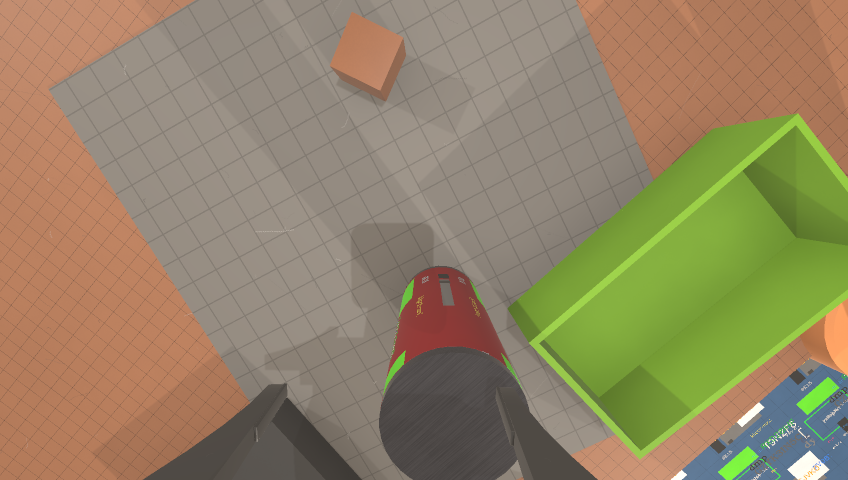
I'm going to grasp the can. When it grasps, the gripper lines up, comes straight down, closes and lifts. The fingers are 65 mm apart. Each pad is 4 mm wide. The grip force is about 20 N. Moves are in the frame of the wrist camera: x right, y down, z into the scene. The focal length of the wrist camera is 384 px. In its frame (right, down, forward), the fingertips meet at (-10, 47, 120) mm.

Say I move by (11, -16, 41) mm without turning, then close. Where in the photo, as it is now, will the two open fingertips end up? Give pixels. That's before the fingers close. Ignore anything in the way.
(349, 312) and (504, 314)

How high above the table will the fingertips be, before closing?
102 mm

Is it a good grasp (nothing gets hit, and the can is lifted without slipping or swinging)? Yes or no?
No

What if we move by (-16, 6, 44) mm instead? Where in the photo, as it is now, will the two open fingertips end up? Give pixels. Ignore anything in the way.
(285, 363) and (437, 365)

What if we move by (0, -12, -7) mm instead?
(279, 359) and (500, 362)

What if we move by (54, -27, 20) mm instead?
(455, 292) and (634, 295)

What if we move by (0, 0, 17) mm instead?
(304, 370) and (486, 372)

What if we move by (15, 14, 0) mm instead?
(335, 434) and (543, 437)

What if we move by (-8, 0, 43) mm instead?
(303, 349) and (456, 351)

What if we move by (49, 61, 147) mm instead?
(432, 394) and (525, 395)
